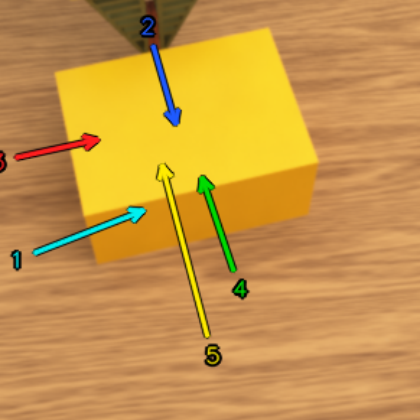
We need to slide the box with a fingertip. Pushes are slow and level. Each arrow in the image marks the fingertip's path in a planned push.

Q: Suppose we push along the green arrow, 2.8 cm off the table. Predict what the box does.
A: It slides along with almost no turn.
